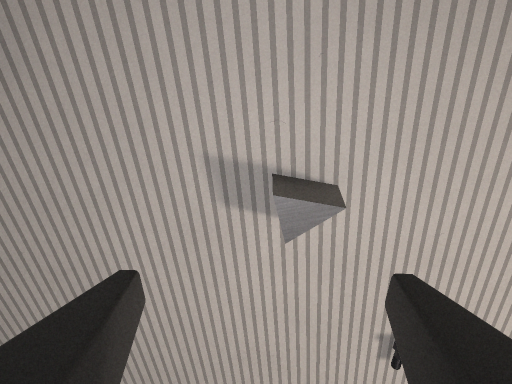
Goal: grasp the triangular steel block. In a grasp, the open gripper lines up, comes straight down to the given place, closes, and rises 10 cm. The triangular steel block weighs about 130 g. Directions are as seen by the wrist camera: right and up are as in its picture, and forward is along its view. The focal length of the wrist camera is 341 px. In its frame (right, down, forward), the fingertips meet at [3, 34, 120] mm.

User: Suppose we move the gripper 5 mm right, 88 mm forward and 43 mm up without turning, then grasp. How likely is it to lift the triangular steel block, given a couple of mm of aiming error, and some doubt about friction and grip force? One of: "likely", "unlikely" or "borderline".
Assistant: borderline

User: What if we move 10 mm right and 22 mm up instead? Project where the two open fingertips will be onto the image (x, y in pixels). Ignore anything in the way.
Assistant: [170, 224] and [416, 226]

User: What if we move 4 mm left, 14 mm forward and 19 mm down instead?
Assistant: [143, 323] and [363, 327]

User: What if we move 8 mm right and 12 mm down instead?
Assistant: [166, 320] and [412, 324]

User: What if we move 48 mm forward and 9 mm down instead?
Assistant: [174, 276] and [349, 278]

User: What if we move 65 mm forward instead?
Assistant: [182, 253] and [341, 255]

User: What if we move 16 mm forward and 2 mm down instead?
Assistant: [155, 279] and [371, 282]

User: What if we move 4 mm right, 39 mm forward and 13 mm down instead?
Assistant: [178, 290] and [363, 293]
